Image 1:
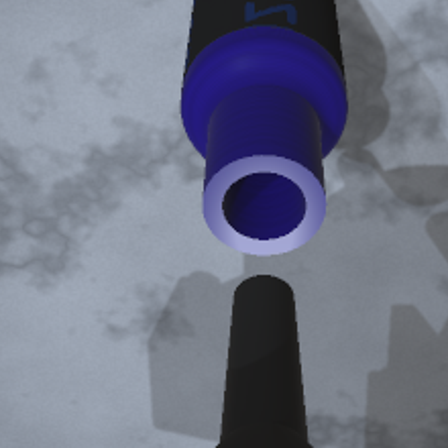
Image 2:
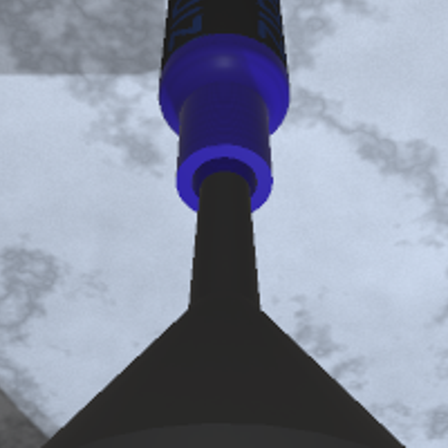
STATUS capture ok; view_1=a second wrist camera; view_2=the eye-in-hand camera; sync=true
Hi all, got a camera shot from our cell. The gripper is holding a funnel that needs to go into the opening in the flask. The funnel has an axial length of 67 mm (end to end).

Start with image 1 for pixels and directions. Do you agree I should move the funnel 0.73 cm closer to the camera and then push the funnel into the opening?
Yes. It's already straight, so go ahead.
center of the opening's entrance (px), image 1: (264, 206)
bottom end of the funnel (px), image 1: (263, 298)
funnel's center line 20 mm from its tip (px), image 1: (264, 426)
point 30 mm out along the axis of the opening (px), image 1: (264, 381)
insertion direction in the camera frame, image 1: [0.00, -0.42, 0.91]
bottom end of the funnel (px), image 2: (224, 190)
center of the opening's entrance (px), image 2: (224, 182)
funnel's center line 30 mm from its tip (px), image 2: (224, 360)
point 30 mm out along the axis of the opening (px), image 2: (224, 334)
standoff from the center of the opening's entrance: 0.96 cm
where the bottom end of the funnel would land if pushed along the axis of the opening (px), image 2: (224, 149)
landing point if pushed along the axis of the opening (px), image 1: (263, 248)
